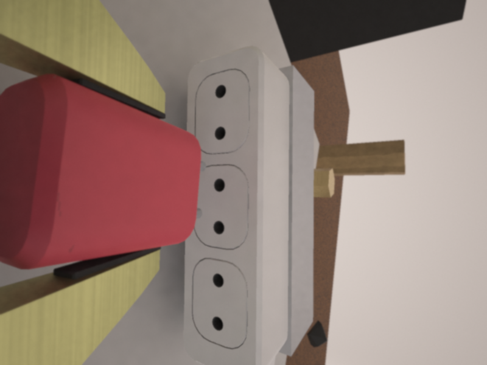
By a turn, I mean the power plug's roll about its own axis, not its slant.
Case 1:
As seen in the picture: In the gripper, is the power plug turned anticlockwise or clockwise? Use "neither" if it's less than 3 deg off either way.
neither
